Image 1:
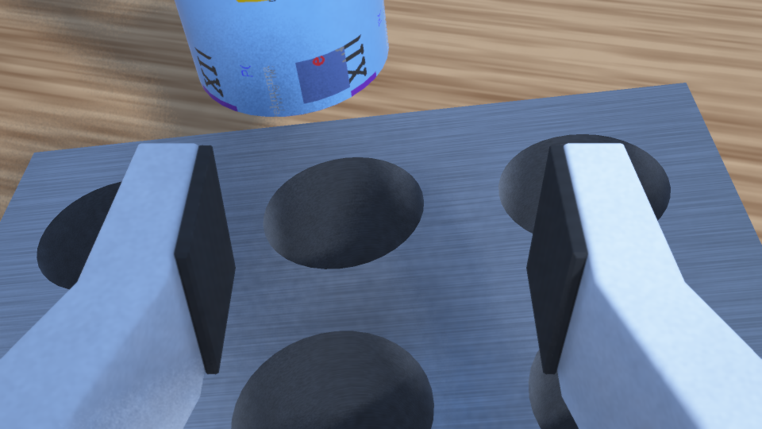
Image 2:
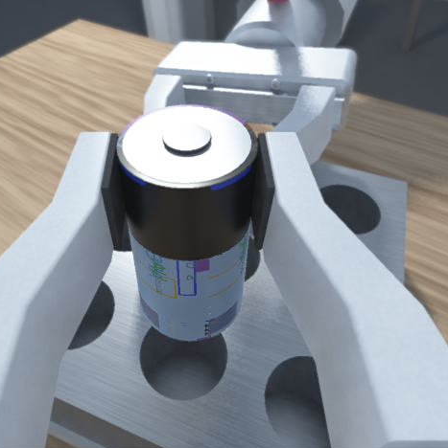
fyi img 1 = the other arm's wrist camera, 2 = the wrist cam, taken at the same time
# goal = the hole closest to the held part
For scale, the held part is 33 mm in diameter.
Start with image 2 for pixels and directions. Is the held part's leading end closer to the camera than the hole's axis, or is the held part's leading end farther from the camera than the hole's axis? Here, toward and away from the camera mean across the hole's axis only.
farther
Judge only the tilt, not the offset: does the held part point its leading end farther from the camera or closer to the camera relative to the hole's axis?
closer
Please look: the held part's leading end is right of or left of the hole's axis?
right
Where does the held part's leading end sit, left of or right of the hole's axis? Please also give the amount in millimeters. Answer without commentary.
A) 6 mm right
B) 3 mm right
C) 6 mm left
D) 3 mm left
B
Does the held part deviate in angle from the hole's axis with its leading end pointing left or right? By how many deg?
right, 1°
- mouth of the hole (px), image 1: [343, 209]
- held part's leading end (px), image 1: [293, 56]
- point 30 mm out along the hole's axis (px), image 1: [315, 89]
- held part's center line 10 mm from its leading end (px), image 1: [283, 6]
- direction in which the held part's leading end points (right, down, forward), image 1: [0.10, 0.69, 0.72]
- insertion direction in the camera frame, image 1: [0.13, 0.72, 0.68]
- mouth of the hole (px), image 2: [183, 353]
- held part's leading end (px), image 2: [191, 293]
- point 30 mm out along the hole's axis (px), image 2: [182, 314]
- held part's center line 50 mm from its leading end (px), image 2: [187, 176]
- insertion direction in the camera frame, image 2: [0.01, 0.73, 0.69]
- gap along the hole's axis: 40 mm
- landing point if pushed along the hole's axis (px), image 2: [191, 346]
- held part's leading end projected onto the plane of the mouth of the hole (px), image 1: [333, 221]
